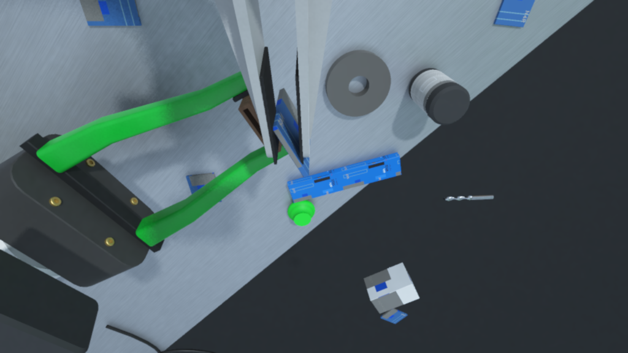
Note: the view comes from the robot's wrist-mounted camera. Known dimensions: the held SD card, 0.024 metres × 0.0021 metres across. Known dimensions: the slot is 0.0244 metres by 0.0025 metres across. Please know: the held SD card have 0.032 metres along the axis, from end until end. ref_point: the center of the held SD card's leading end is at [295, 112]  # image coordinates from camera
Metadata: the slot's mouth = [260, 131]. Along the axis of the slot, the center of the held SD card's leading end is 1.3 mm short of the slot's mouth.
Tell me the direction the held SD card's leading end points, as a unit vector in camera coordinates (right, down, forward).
[0.01, -0.61, 0.79]
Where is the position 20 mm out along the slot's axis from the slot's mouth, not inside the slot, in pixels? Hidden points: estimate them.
[253, 155]
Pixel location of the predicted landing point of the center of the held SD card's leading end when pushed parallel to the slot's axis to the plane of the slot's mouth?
[295, 110]
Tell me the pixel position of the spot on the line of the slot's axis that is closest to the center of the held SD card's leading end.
[260, 132]
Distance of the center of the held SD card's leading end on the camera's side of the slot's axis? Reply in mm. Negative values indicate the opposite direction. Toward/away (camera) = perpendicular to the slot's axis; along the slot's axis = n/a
13.7
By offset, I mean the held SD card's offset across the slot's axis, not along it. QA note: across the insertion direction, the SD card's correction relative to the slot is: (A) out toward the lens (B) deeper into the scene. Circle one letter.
B
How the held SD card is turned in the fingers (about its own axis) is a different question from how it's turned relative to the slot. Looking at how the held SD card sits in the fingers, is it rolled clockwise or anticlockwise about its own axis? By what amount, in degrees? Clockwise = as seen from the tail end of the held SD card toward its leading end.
anticlockwise, 26°
